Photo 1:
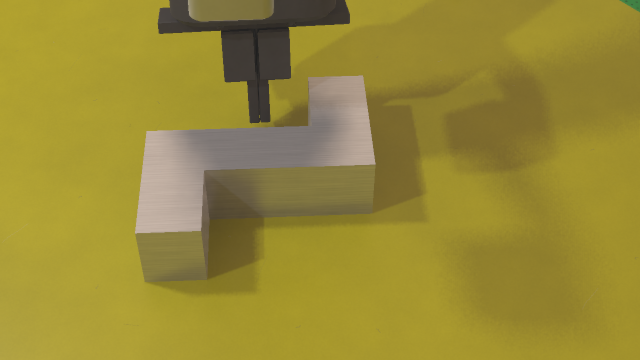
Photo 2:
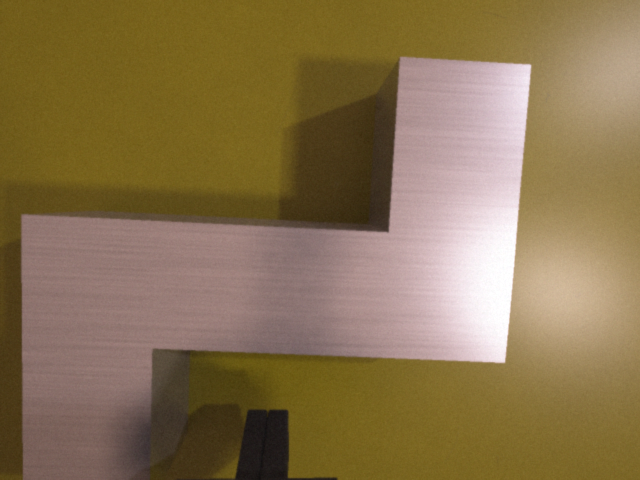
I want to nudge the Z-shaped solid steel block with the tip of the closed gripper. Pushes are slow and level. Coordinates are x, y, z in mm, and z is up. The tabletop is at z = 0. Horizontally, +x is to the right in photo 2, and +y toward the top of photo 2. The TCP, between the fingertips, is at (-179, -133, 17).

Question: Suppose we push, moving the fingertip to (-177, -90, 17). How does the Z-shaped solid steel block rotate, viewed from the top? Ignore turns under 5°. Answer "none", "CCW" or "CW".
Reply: none
